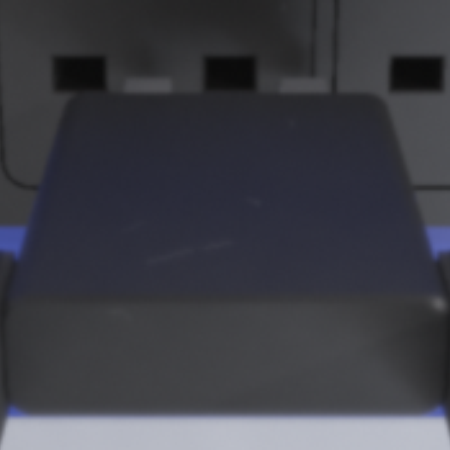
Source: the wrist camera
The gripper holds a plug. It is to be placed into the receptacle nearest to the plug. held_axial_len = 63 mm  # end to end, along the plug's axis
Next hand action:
Move the plug 10.4 mm left. Then slide it straight in.
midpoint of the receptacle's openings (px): (154,74)
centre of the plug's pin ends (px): (225,89)
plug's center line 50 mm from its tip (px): (226,281)
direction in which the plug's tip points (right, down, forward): [0.00, -0.30, 0.95]
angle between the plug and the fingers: 1 degree
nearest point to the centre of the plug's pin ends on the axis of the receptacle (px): (153,85)
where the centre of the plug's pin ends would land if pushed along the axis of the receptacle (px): (225,79)
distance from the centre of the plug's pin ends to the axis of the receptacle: 10.4 mm
